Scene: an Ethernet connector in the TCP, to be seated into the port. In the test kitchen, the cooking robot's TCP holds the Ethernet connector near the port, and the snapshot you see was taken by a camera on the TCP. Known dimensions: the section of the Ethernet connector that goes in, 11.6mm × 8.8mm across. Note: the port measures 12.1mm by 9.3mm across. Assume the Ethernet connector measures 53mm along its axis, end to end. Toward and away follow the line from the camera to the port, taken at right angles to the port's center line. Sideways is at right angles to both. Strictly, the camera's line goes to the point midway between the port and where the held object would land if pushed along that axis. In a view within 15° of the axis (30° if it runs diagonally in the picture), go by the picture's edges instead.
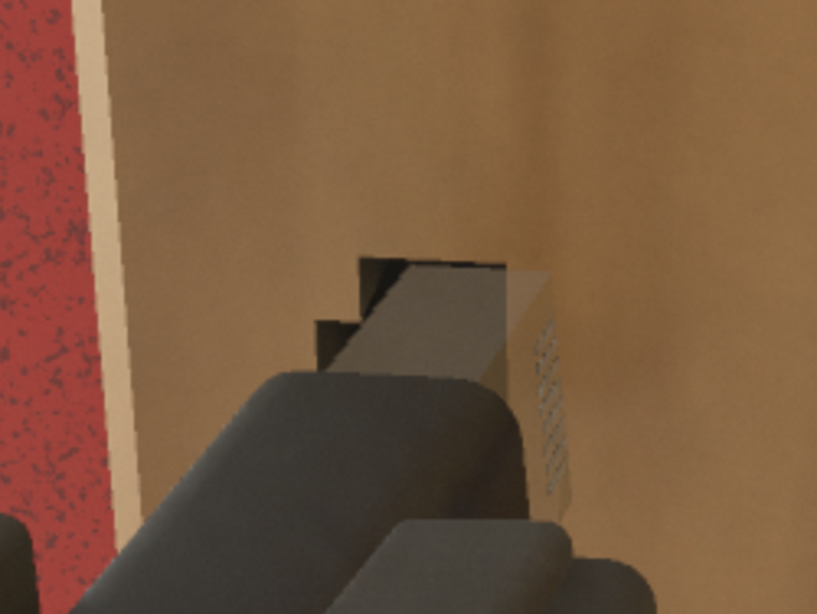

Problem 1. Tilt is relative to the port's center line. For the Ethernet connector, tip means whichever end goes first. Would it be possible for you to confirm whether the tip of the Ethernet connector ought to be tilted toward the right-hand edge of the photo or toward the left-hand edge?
It ought to be tilted toward the left-hand edge.

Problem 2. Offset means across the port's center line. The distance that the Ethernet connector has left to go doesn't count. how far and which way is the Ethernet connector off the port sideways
3 mm right

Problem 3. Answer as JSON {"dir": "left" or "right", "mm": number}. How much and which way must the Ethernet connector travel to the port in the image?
{"dir": "left", "mm": 3}

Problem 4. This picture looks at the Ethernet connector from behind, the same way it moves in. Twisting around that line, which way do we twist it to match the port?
Clockwise.

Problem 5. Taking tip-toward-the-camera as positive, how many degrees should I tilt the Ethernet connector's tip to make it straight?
-8 degrees

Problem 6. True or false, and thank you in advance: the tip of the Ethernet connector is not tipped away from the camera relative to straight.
True

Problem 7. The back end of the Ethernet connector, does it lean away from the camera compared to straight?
Yes

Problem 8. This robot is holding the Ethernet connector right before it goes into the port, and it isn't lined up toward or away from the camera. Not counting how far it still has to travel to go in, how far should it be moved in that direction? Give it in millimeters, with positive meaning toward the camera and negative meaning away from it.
-4 mm
